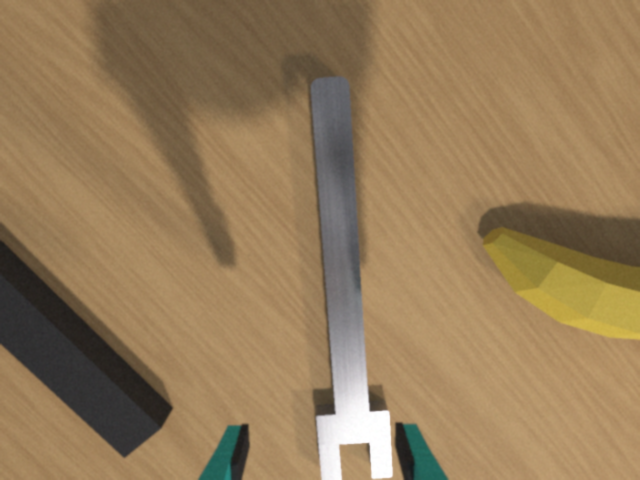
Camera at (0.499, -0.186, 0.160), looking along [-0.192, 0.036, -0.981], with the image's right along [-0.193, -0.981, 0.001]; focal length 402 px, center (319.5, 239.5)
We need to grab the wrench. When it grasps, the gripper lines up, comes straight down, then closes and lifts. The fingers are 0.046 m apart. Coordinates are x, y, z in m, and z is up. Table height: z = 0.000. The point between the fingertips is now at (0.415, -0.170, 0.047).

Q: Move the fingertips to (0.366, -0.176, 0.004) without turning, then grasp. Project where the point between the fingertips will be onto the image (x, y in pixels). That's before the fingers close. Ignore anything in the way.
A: (356, 464)

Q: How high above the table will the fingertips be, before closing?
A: 0.004 m

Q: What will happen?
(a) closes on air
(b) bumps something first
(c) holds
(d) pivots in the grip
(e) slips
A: c

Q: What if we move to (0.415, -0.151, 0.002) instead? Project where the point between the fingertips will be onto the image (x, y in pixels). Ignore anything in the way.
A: (276, 371)

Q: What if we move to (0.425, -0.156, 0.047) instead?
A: (272, 414)

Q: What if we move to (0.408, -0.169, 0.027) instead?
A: (323, 415)

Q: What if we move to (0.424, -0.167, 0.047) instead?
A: (306, 410)
